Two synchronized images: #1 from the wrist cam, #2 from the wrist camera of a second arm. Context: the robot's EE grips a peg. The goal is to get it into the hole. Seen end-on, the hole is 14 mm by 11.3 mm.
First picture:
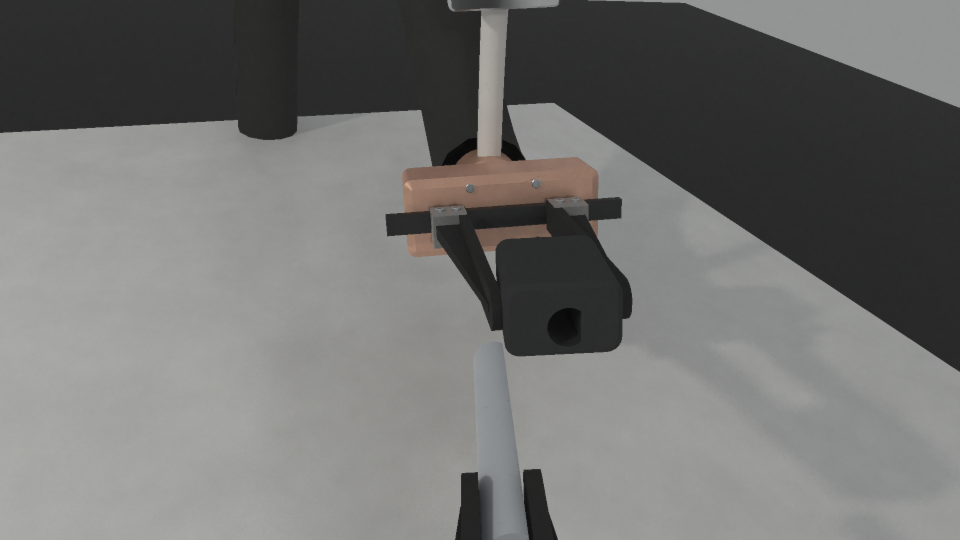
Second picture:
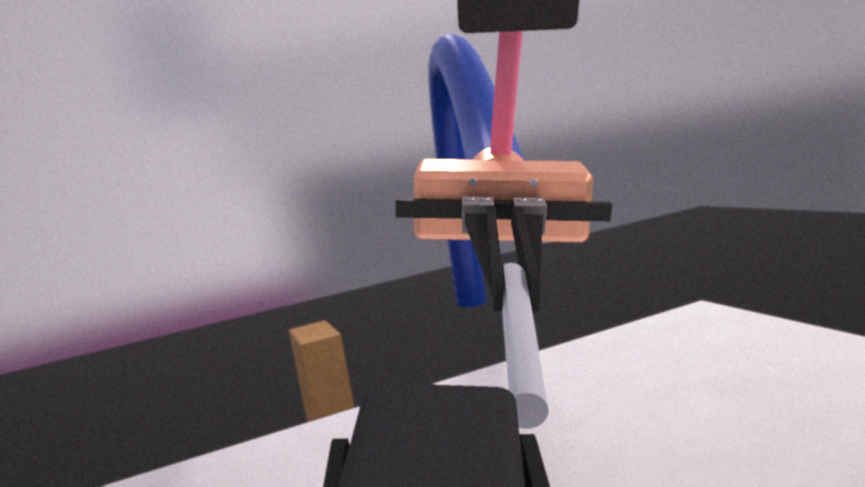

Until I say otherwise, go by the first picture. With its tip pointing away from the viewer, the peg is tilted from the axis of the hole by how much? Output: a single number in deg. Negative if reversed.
0
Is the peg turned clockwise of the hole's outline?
No.
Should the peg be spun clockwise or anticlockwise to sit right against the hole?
clockwise
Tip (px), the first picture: x=493, y=359
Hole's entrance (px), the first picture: x=568, y=327
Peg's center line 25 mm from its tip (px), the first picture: x=497, y=399
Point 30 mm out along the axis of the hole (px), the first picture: x=583, y=369
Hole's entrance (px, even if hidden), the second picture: x=434, y=428
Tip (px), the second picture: x=526, y=411
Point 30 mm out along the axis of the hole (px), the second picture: x=439, y=364
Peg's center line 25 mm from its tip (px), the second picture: x=520, y=361
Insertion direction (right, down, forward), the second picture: [-0.06, 0.38, -0.92]
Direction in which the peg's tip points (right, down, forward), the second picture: [-0.06, 0.38, -0.92]
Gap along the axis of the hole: 13.4 mm
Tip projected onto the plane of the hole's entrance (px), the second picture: x=530, y=443
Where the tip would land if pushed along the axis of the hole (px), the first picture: x=491, y=341
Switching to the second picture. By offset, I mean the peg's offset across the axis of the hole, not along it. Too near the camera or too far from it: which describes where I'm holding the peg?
Too far from it.
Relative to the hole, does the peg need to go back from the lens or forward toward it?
Forward toward the lens, 4.7 mm.
